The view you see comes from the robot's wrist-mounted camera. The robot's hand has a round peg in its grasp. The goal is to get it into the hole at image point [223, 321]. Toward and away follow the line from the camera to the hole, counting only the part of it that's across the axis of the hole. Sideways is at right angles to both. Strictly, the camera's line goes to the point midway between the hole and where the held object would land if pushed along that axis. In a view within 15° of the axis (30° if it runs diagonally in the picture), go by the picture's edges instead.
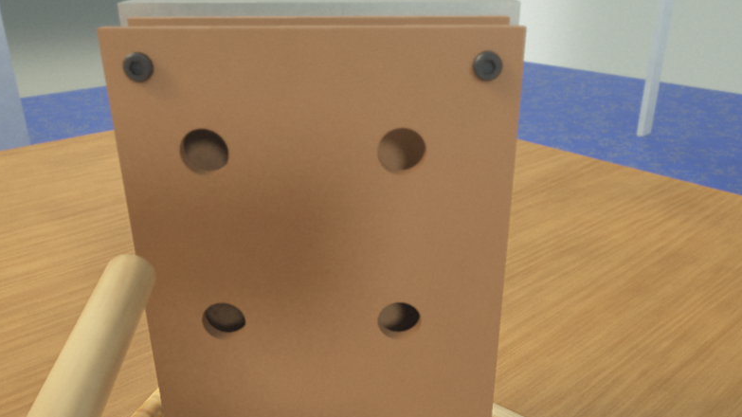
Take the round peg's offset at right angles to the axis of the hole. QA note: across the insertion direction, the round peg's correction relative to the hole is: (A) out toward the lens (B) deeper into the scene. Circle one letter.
B
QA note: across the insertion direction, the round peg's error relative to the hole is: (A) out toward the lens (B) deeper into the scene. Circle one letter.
A
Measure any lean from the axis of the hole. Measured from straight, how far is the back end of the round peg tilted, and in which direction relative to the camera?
3°, away from the camera
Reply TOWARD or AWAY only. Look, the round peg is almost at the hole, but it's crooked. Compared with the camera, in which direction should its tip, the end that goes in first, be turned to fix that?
AWAY
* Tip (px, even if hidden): (132, 272)
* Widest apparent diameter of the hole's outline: 44 px
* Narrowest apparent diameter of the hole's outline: 37 px
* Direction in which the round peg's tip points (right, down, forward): [-0.06, -0.50, 0.86]
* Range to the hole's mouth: 12.1 cm
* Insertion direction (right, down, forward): [0.00, -0.42, 0.91]
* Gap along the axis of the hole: 27 mm
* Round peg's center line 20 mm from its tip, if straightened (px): (64, 366)
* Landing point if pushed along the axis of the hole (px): (186, 196)
